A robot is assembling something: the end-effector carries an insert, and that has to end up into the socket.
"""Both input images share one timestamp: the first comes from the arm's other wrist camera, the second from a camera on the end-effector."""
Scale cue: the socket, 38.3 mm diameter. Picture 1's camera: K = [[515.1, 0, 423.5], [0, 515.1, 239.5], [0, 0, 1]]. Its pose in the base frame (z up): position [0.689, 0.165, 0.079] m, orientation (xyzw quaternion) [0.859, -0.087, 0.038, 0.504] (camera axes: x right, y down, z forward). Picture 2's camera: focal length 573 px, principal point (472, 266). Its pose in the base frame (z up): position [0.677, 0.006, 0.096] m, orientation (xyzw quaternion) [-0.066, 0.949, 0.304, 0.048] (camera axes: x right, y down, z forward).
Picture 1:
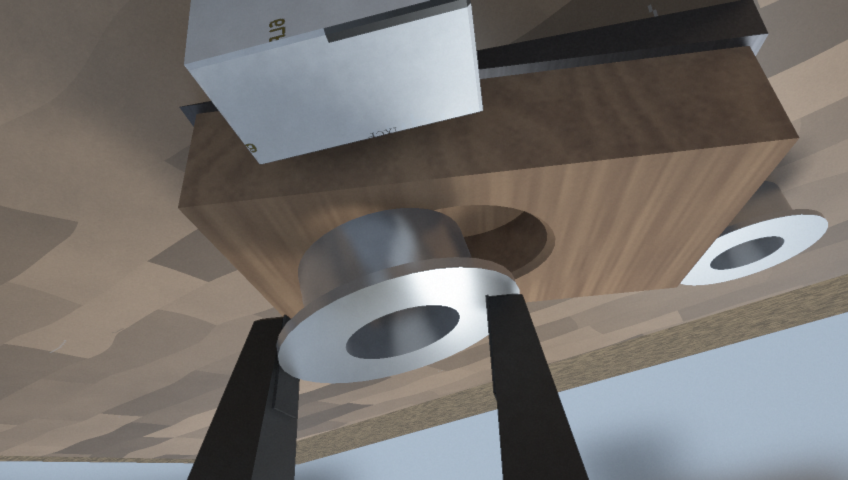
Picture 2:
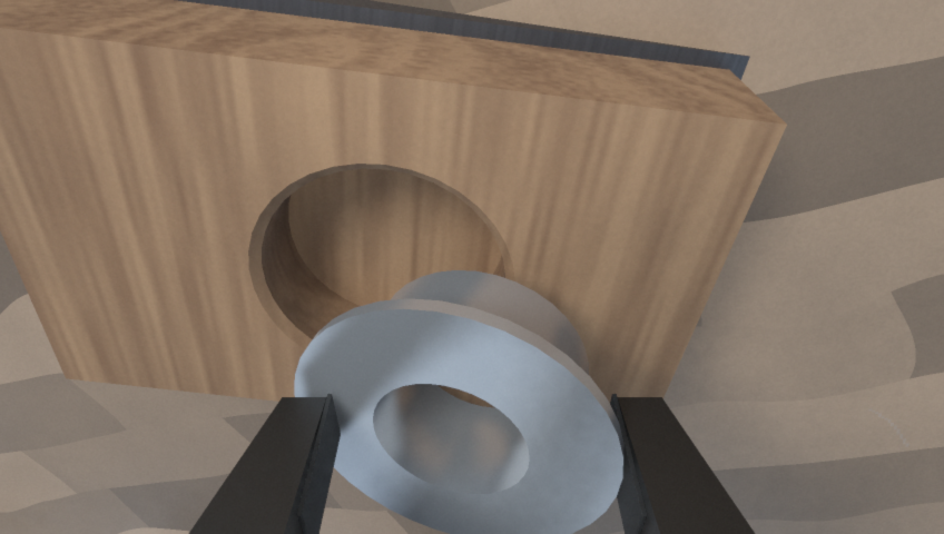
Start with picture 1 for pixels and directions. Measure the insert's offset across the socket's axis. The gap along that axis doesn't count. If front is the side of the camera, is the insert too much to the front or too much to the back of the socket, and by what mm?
Too much to the front, 8.4 mm.
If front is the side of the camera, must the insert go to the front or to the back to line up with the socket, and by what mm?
To the back, 8.4 mm.
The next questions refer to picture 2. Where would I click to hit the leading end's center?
(480, 358)
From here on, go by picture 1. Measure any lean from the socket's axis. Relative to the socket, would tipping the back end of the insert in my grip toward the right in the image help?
No
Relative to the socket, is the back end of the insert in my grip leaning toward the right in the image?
Yes
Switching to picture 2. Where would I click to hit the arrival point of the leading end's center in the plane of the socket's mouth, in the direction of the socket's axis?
(480, 341)
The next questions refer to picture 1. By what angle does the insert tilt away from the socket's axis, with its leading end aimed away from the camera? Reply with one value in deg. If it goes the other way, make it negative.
2
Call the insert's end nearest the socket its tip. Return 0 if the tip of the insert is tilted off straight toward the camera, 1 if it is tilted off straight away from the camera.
1
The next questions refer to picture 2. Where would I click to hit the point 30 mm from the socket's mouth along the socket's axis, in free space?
(336, 446)
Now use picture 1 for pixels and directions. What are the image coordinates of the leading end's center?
(382, 259)
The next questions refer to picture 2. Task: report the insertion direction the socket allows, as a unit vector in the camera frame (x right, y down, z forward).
[0.04, -0.58, 0.81]
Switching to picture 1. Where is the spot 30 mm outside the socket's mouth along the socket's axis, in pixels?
(477, 390)
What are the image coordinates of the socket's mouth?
(462, 255)
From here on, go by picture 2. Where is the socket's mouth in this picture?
(382, 285)
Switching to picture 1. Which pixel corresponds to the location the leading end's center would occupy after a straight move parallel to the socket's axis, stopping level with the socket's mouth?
(382, 242)
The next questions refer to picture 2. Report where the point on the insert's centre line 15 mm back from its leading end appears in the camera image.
(452, 432)
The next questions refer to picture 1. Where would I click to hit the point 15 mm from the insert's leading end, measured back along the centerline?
(401, 325)
